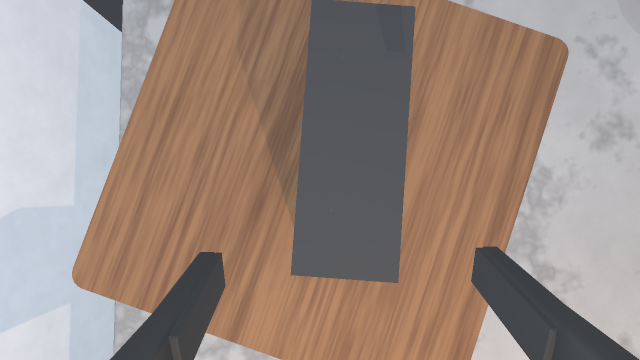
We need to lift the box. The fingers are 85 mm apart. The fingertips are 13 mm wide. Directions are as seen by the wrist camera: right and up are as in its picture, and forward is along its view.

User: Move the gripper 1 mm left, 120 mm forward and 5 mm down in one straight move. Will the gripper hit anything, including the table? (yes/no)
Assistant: no
